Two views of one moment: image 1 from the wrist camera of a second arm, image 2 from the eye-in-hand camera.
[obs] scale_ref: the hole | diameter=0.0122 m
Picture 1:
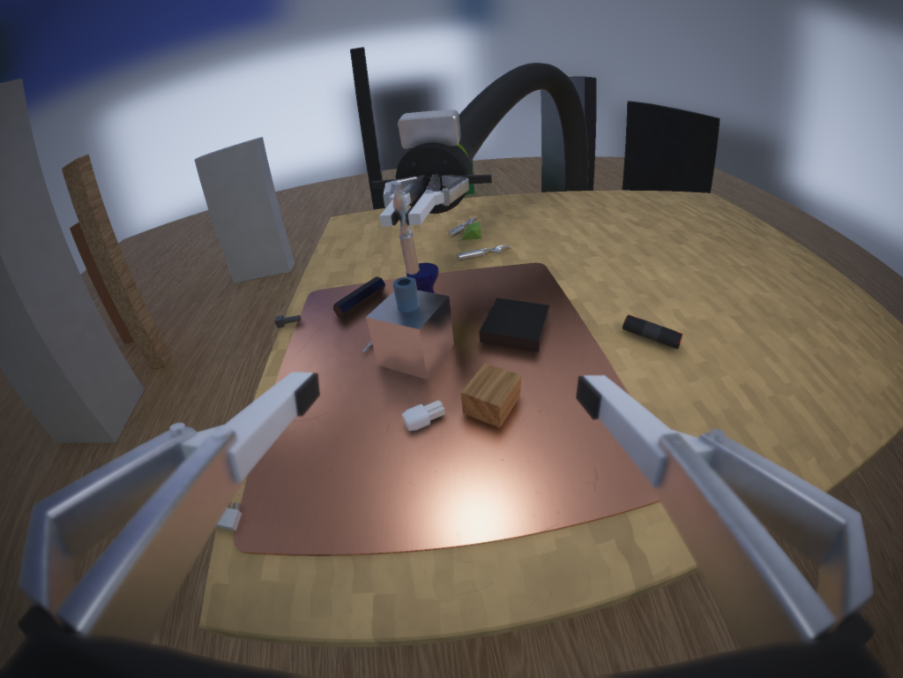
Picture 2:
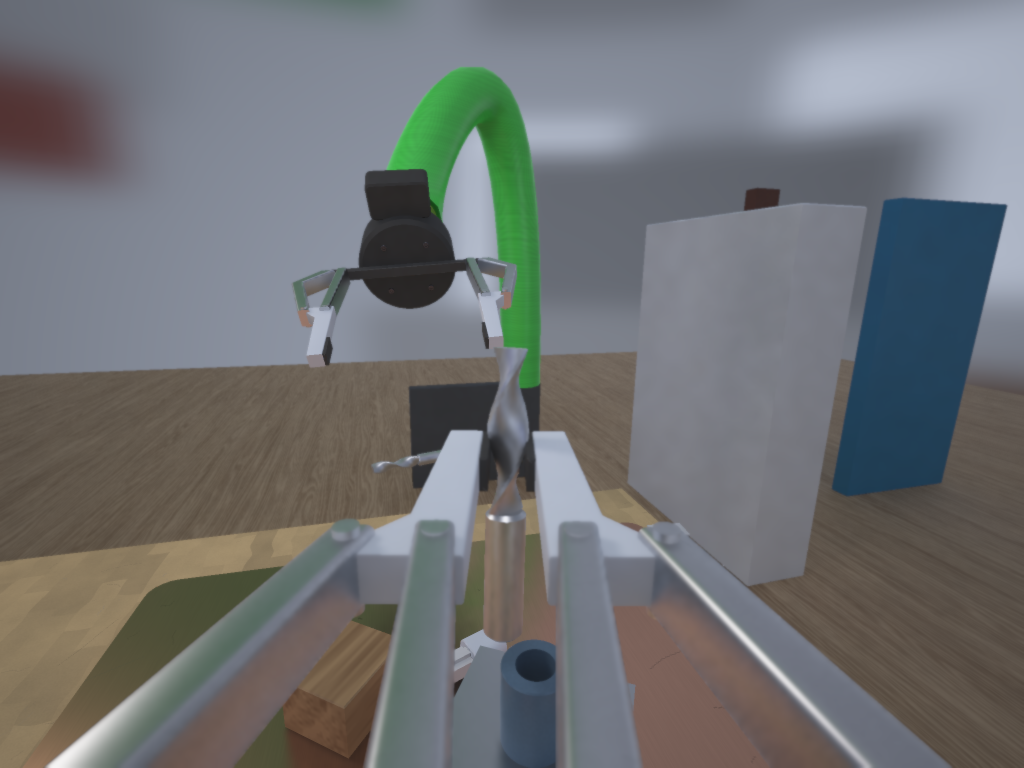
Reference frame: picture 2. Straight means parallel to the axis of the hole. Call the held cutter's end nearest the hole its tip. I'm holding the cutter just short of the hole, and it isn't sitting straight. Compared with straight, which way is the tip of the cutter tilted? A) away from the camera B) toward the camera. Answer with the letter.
B

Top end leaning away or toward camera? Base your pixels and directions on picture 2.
away

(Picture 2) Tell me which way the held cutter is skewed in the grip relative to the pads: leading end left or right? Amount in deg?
left, 1°

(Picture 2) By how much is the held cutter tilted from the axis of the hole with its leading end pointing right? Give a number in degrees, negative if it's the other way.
-1
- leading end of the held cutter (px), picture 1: (413, 271)
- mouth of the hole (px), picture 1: (404, 282)
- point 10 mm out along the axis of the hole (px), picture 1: (402, 272)
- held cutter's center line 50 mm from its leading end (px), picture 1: (403, 220)
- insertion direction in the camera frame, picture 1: [0.08, 0.79, 0.60]
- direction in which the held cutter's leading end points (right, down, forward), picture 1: [0.11, 0.72, 0.68]
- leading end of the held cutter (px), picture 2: (502, 632)
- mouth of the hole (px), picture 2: (535, 664)
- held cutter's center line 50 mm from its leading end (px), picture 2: (507, 465)
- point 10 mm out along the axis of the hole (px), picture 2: (536, 636)
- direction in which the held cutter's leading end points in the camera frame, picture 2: [-0.03, 0.99, 0.13]
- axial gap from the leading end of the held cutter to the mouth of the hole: 10.8 mm
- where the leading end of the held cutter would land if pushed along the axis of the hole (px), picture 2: (502, 663)
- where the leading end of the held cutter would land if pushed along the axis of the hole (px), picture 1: (414, 282)
